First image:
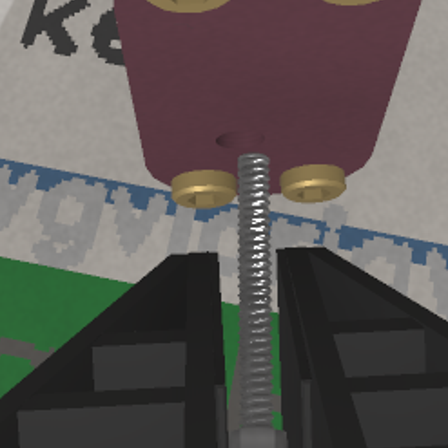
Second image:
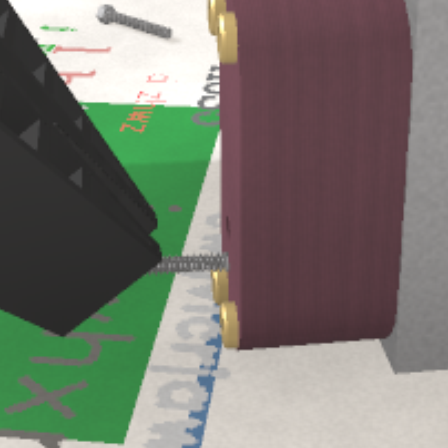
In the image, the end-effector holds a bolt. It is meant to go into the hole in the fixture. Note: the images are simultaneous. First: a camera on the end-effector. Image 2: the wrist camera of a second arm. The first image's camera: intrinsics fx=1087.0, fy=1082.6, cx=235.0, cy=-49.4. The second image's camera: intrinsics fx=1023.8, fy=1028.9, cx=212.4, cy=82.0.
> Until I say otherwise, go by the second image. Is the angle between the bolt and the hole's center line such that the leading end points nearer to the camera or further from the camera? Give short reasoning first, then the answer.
If it were straight, the bolt would be seen about 84° from end-on
It's seen about 86° from end-on
Its rear end leans 86 - 84 = 2° further from the camera, so its leading end points nearer to the camera
=> nearer

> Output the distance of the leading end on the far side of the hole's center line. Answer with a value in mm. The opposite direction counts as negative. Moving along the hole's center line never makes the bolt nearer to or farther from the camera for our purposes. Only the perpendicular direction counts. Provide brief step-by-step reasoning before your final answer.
The second image: leading end at (228, 261), hole at (228, 231)
The first image: leading end at (253, 157), hole at (240, 139)
Let g be the gap along the axis, d the offset away from the second image's camera, and s the offset downward in the second image
s ≈ 4.2 mm
In the second image it looks 0.3 mm out along the axis: 0.99 g + 0.11 d = 0.3
In the first image it looks 1.1 mm across the axis (right is positive): -0.87 d + 0.49 s = 1.1
Solving: g = 0.2 mm, d = 1.1 mm
=> 1.1

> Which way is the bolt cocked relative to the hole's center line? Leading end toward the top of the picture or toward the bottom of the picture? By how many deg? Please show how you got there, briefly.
Leading end at (228, 261)
10 mm back along its center line: (156, 265)
If it were straight, that would be at (157, 267)
The difference has a component of 1.8 px toward the top of the picture
At about 7.32 px/mm, that's 1.8 / 7.32 = 0.2 mm
Its rear end leans asin(0.2 / 10) = 1° that way, so its leading end points toward the bottom of the picture
=> down, 1°

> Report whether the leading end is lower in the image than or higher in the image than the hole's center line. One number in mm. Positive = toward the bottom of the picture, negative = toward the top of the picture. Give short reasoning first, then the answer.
Leading end at (228, 261), hole at (228, 231)
Gap along the axis ≈ 0.2 mm
Pushed straight in, it lands at (229, 261)
Its miss has a component of 30.2 px toward the bottom of the picture
Scale that way ≈ 7.27 px/mm
Offset = 30.2 / 7.27 = 4.2 mm
=> 4.2
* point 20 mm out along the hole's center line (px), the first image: (254, 380)
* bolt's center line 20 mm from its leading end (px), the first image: (256, 391)
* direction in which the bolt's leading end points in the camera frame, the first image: [0.00, -0.86, 0.51]
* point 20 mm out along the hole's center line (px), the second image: (84, 241)
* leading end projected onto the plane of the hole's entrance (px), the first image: (253, 155)
